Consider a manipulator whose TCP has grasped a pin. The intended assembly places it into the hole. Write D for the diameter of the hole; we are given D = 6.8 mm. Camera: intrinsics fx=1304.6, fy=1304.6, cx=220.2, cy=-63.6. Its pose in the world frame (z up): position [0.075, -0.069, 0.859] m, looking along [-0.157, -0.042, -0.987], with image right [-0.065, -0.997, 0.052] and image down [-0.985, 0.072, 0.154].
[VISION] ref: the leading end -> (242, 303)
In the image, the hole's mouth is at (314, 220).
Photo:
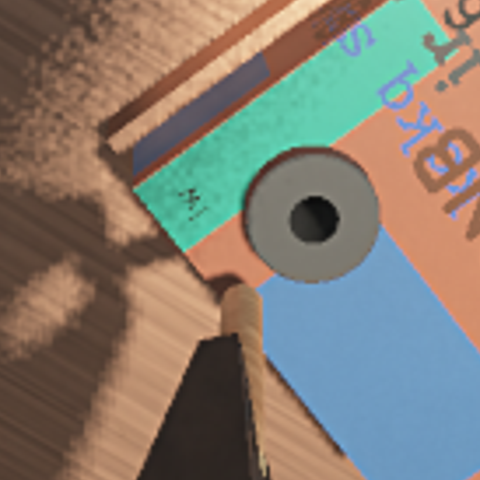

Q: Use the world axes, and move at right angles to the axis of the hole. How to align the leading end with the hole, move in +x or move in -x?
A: +x
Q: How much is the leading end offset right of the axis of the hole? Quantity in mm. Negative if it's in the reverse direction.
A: -12
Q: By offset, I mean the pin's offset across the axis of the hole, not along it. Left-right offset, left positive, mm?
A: 12 mm
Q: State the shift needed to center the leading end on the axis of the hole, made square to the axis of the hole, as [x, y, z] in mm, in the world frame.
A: [10.0, -10.6, 0.0]
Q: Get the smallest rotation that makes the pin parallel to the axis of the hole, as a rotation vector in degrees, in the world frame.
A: [4, -5, 0]
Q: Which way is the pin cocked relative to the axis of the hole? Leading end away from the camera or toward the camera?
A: away
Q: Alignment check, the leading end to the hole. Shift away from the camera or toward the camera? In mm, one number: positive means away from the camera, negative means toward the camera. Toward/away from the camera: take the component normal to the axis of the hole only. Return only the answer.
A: -8
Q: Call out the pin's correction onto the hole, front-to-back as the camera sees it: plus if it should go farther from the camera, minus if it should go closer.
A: -8 mm
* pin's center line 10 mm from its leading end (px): (241, 331)
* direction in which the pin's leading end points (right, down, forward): [0.03, -0.08, 1.00]
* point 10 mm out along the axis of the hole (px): (323, 249)
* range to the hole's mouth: 18.1 cm
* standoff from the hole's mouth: 2 mm
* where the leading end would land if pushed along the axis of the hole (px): (240, 296)
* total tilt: 6°
